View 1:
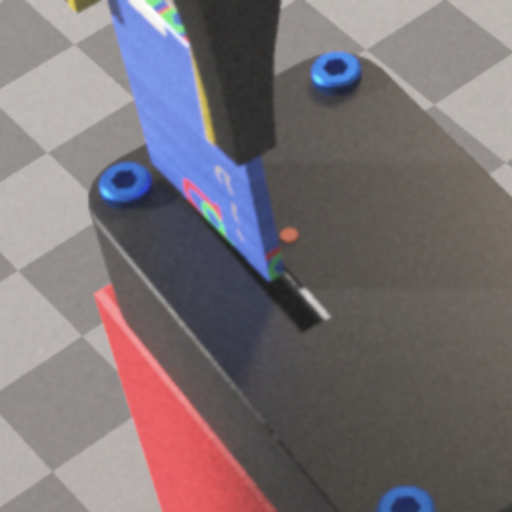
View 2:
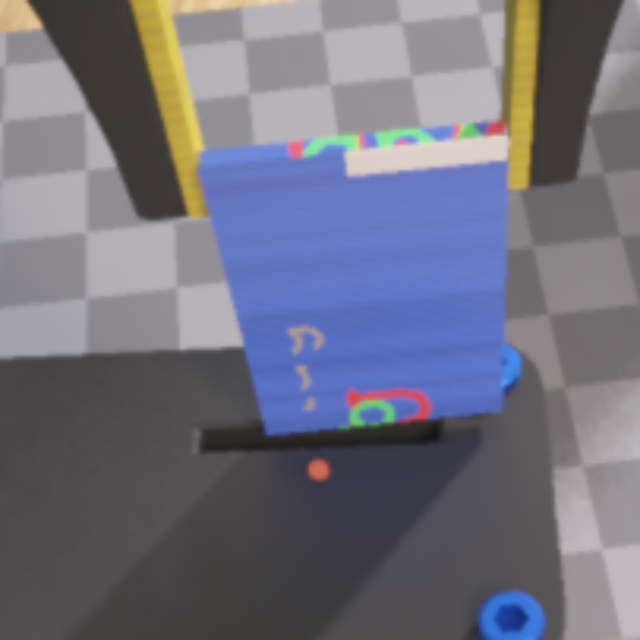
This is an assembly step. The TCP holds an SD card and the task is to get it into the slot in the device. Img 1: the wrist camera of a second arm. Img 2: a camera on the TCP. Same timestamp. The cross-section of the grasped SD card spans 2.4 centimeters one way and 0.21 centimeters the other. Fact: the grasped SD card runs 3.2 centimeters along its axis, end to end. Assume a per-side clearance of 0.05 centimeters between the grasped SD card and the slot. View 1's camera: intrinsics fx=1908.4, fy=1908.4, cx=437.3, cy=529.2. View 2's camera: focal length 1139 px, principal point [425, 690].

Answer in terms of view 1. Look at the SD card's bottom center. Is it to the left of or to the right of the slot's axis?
left

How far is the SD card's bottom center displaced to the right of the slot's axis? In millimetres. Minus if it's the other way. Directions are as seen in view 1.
-3

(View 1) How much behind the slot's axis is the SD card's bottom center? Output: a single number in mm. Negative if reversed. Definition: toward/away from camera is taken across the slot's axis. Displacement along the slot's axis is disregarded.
6

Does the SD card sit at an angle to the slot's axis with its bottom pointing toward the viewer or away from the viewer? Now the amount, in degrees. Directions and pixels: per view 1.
away, 1.6 degrees

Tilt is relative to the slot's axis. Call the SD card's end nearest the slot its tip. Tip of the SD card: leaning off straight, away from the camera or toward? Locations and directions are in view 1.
Away

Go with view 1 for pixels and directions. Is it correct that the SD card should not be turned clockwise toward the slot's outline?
No

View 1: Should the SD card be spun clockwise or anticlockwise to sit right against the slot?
clockwise
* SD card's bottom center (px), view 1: [217, 216]
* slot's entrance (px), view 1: [254, 256]
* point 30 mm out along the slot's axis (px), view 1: [217, 64]
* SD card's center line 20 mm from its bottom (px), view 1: [187, 96]
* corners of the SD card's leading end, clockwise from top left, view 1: [152, 163], [166, 154], [284, 273], [270, 282]
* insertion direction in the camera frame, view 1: [0.05, 0.54, 0.84]
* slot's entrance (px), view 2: [319, 432]
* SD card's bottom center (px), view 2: [383, 415]
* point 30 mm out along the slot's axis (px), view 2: [277, 196]
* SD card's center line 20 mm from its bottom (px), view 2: [366, 264]
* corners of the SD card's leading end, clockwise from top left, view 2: [266, 419], [499, 395], [501, 411], [267, 436]
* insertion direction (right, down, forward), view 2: [0.02, 0.42, 0.91]
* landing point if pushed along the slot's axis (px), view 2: [384, 423]
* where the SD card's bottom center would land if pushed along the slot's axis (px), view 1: [218, 224]
